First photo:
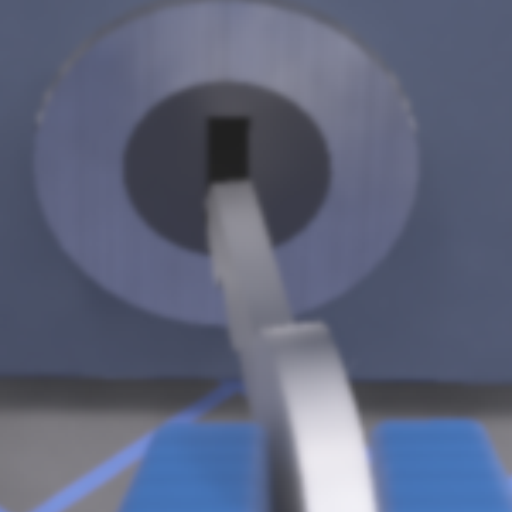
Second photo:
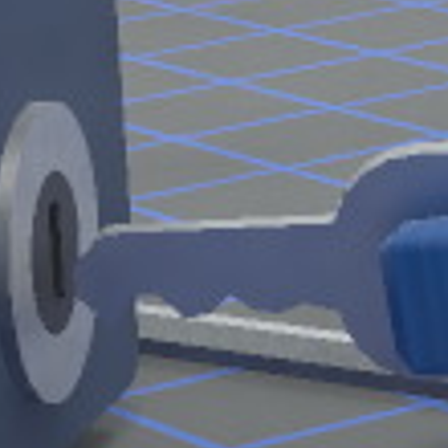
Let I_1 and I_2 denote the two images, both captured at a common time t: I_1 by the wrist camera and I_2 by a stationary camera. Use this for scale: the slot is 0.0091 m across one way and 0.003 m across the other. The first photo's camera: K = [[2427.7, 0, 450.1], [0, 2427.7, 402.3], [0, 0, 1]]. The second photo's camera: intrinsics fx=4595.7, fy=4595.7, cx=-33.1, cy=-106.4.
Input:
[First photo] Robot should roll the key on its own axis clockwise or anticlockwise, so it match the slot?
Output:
clockwise

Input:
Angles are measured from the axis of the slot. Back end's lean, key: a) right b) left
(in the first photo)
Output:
a

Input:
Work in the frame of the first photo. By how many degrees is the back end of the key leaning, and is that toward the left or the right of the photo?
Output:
9°, toward the right.

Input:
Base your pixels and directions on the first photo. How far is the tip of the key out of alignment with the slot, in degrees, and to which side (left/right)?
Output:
9 degrees, left

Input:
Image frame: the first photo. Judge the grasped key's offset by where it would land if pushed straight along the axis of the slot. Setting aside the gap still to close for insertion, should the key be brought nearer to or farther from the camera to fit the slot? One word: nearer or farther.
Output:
nearer

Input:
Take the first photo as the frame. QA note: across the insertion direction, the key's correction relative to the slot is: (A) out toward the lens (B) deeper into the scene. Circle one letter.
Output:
A

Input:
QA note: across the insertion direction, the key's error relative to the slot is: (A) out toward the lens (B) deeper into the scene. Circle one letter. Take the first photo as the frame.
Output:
B
